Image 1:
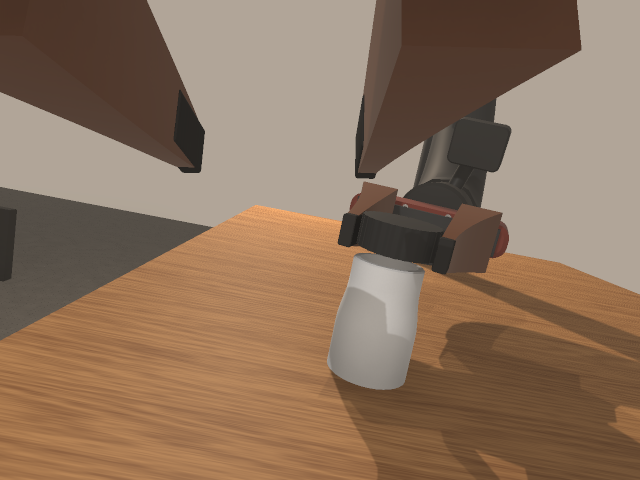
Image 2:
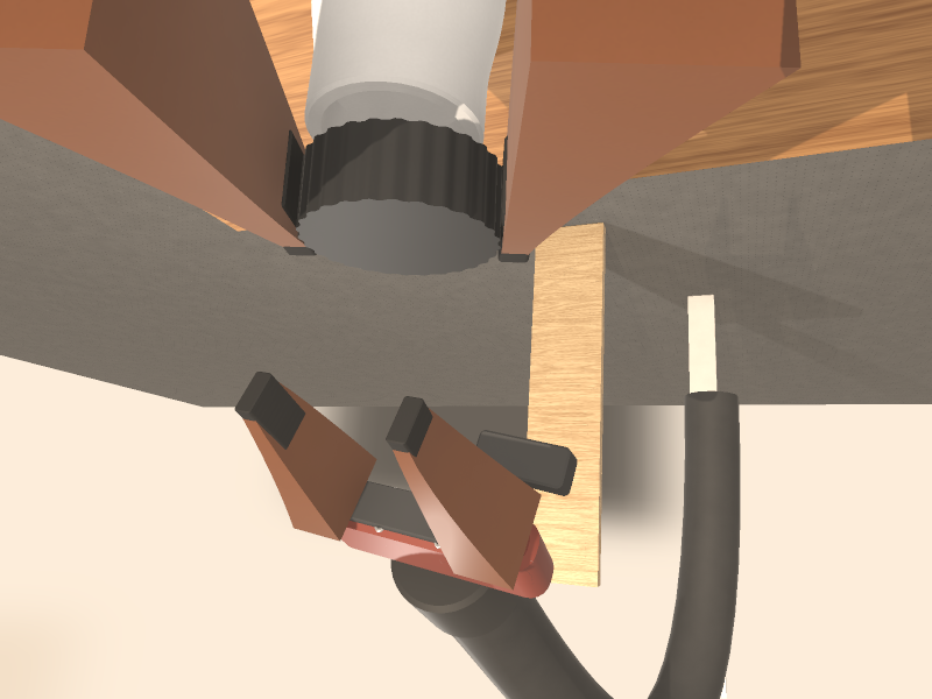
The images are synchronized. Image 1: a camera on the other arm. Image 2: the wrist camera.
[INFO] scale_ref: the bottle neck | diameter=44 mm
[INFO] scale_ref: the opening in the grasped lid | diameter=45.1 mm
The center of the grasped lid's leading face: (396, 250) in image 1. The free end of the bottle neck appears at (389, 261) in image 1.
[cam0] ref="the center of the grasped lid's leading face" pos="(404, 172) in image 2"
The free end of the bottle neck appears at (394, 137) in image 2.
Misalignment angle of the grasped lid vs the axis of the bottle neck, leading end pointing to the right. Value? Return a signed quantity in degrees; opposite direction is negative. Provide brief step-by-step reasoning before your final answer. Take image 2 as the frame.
Leading end at (404, 172)
10 mm back along its center line: (401, 210)
If it were straight, that would be at (400, 209)
The difference has a component of 1.5 px to the right
At about 4.14 px/mm, that's 1.5 / 4.14 = 0.4 mm
Its rear end leans asin(0.4 / 10) = 2° that way, so its leading end points to the left
=> -2
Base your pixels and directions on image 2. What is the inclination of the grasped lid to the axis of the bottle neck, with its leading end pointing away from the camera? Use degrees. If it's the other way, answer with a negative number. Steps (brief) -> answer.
Leading end at (404, 172)
10 mm back along its center line: (401, 210)
If it were straight, that would be at (400, 209)
The difference has a component of 0.8 px further from the camera
At about 1.86 px/mm, that's 0.8 / 1.86 = 0.4 mm
Its rear end leans asin(0.4 / 10) = 2° that way, so its leading end points nearer to the camera
=> -2
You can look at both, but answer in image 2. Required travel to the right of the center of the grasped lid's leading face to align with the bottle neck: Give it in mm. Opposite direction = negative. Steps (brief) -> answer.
Leading end at (404, 172), bottle neck at (394, 137)
Gap along the axis ≈ 8.3 mm
Pushed straight on, it lands at (407, 143)
Its miss has a component of 13.2 px to the right
Scale that way ≈ 4.06 px/mm
Offset = 13.2 / 4.06 = 3.3 mm
=> -3.3
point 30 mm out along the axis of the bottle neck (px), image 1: (399, 214)
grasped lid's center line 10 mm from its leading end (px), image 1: (399, 234)
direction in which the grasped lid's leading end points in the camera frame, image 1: [-0.19, 0.96, 0.21]
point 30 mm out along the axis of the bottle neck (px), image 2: (382, 249)
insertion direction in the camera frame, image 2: [0.07, -0.96, 0.26]
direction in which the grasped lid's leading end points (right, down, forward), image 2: [0.04, -0.98, 0.21]
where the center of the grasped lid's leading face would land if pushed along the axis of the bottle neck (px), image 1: (393, 263)
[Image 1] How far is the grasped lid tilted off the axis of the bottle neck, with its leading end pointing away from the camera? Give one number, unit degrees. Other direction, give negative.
3
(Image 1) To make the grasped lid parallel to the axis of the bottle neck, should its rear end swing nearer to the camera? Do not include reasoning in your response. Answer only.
no
